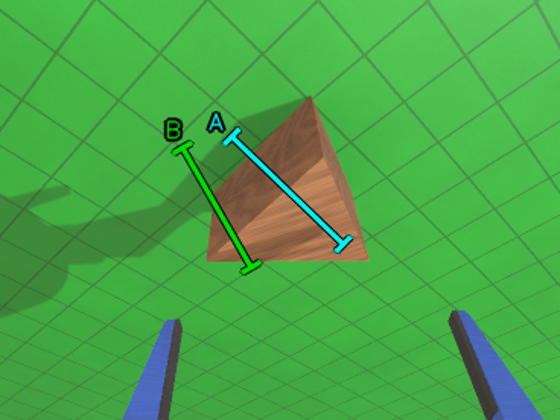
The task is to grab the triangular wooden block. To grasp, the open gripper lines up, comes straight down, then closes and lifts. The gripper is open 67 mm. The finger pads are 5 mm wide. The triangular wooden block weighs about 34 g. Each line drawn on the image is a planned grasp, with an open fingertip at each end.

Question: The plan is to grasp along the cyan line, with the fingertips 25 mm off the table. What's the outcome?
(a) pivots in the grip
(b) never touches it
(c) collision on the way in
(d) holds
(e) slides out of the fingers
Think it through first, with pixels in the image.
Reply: Open fingertips: [231, 136] and [343, 244]
Way in: clear.
The fingers overlap it by 16 mm from their tips.
Width at the pads: 35 mm
Once gripped, the pads press on it about 25° from head-on.
Weight: about 34 g
Center of mass: [294, 193], 3 mm horizontally from the middle of where it's gripped
The pads can hold that.
Answer: d
